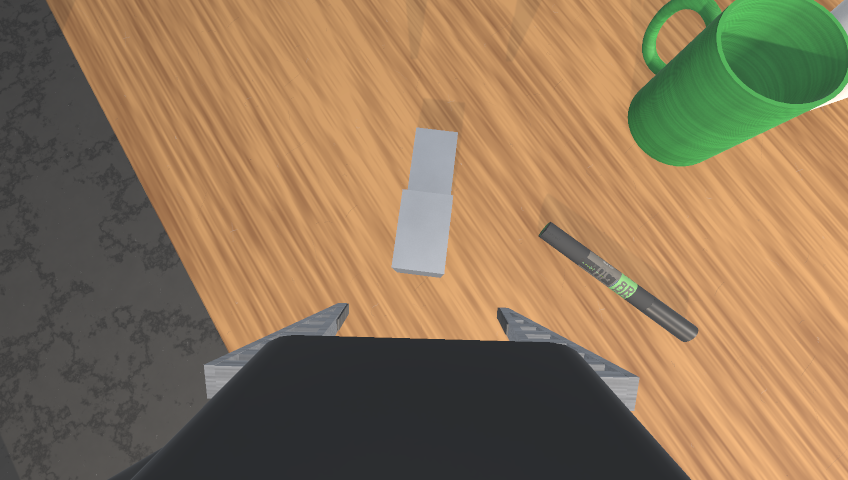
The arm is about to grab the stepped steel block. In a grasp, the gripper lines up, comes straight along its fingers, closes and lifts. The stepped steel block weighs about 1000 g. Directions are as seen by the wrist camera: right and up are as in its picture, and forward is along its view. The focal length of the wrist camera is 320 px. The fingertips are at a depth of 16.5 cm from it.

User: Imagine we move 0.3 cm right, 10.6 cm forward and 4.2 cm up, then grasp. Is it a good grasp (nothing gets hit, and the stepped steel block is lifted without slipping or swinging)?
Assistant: Yes

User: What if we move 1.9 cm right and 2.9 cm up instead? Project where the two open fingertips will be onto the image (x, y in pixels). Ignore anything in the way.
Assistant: (385, 251) and (533, 255)
